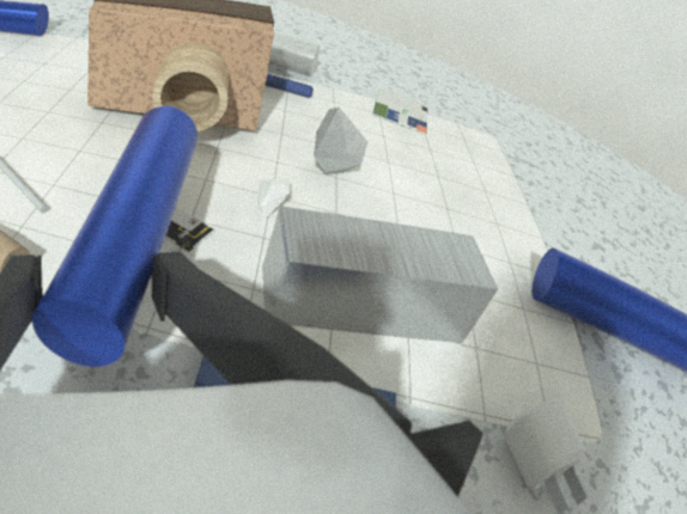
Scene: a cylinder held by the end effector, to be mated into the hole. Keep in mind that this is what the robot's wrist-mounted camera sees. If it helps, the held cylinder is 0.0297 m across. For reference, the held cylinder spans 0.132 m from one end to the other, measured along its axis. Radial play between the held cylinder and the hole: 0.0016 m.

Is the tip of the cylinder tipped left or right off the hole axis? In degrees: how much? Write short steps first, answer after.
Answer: Tip at [167, 133]
50 mm back along its center line: [143, 189]
If it were straight, that would be at [153, 192]
The difference has a component of 10.7 px left
At about 2.43 px/mm, that's 10.7 / 2.43 = 4.4 mm
Its back end leans asin(4.4 / 50) = 5° that way, so its tip points right
Final answer: Right, 5°
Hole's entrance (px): [190, 98]
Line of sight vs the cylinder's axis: 30°
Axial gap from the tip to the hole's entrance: 42.9 mm
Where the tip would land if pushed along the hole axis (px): [176, 96]
